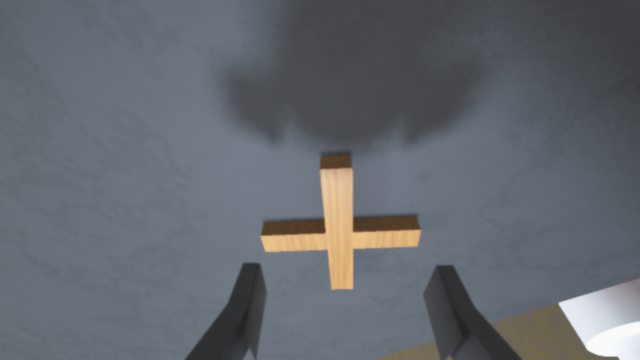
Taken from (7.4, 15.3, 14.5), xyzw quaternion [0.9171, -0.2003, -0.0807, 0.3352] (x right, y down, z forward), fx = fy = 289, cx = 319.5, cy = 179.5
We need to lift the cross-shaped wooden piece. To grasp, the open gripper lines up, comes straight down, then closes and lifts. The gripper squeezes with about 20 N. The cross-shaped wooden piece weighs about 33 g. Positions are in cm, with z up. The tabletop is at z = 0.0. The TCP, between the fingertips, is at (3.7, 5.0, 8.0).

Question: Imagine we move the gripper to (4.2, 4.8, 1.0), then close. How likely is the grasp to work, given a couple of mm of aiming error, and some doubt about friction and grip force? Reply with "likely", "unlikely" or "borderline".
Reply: borderline

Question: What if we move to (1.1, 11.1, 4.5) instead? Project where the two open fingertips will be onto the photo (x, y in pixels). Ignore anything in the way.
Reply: (145, 142) and (310, 143)

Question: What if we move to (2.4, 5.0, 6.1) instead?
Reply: (247, 247) and (389, 248)

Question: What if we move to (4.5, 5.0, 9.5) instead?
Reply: (275, 309) and (460, 312)
